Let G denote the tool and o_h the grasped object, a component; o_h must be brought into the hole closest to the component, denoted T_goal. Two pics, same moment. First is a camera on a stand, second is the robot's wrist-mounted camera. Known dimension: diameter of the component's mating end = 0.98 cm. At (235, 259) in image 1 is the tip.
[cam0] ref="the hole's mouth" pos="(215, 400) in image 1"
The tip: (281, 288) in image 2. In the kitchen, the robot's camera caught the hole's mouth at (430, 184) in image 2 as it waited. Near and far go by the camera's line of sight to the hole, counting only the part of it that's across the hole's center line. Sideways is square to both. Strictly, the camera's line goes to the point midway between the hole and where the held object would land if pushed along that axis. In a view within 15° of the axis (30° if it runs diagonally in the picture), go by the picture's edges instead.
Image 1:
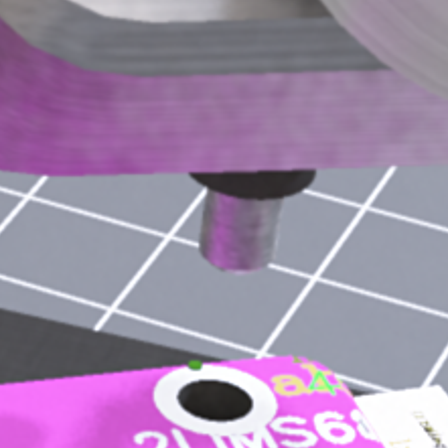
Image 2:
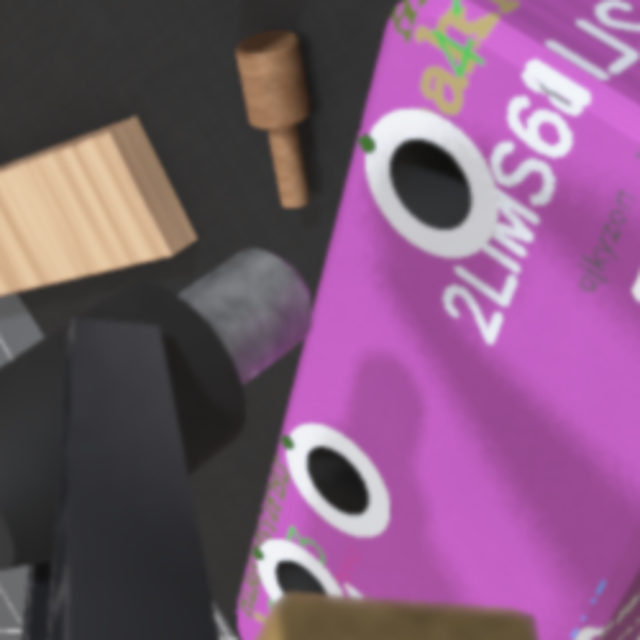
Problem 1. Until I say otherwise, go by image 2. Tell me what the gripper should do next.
It's lined up and straight, so push it straight in.
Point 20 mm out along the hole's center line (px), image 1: (233, 272)
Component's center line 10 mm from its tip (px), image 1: (245, 192)
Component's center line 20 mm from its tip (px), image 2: (125, 401)
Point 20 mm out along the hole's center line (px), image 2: (295, 280)
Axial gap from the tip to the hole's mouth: 21.8 mm
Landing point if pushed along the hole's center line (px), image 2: (429, 183)
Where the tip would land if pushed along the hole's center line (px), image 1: (215, 400)

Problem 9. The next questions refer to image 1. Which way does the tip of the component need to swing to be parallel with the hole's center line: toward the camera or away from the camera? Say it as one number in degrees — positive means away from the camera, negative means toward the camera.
0
